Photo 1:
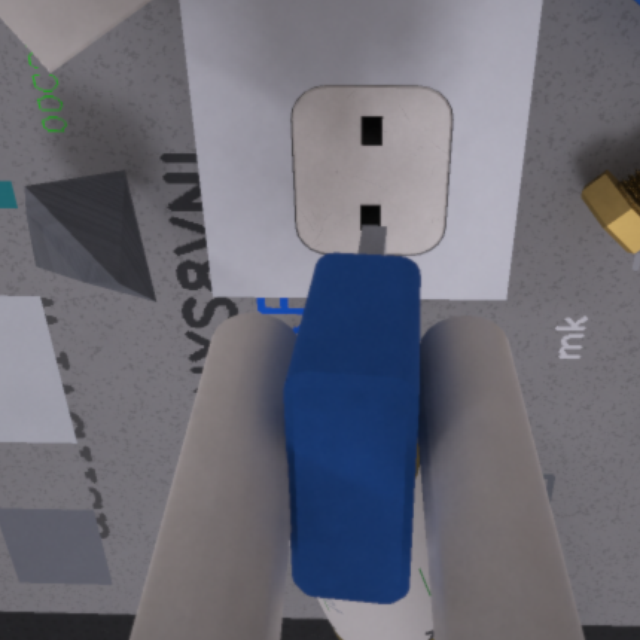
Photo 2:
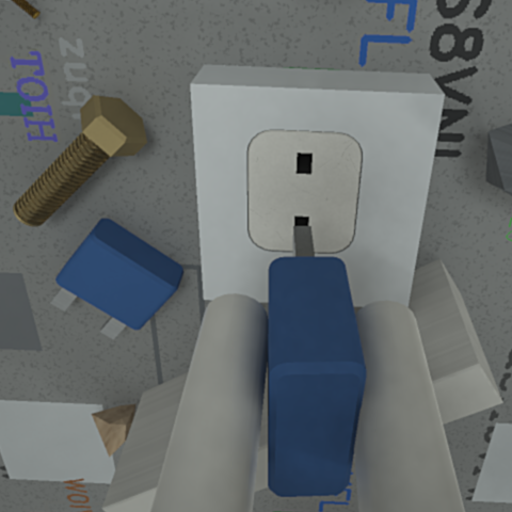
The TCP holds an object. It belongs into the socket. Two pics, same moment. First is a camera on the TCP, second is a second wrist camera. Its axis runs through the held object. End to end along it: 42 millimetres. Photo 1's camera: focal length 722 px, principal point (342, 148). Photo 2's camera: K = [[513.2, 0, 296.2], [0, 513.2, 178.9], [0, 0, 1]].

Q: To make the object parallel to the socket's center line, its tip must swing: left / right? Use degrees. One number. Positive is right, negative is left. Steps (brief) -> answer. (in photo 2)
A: Tip at (299, 272)
30 mm back along its center line: (308, 378)
If it were straight, that would be at (296, 371)
The difference has a component of 12.5 px right
At about 5.3 px/mm, that's 12.5 / 5.3 = 2.4 mm
Its rear end leans asin(2.4 / 30) = 5° that way, so its tip points left
So: 5

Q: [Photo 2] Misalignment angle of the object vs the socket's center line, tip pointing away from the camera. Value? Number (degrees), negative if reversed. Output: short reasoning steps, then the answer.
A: If it were straight, the object would be seen about 38° from end-on
It's seen about 41° from end-on
Its rear end leans 41 - 38 = 3° farther from the camera, so its tip points closer to the camera
So: -3

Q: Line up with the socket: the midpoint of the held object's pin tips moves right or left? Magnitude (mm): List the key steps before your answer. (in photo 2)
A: Tip at (299, 272), socket at (302, 195)
Gap along the axis ≈ 40.3 mm
Pushed straight in, it lands at (302, 192)
Its miss has a component of 0.4 px left
Scale that way ≈ 3.23 px/mm
Offset = 0.4 / 3.23 = 0.1 mm
So: 0.1 mm right
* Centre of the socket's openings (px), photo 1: (371, 175)
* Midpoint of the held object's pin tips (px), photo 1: (373, 296)
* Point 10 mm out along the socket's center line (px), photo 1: (371, 199)
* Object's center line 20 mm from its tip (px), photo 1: (364, 375)
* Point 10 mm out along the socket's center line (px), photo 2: (302, 212)
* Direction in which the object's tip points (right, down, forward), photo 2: [-0.05, -0.52, 0.86]
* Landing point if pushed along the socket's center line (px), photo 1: (371, 180)

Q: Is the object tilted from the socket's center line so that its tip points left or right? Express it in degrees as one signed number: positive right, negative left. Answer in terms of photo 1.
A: 4

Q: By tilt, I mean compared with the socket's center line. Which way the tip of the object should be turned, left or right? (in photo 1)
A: It should be turned to the left.
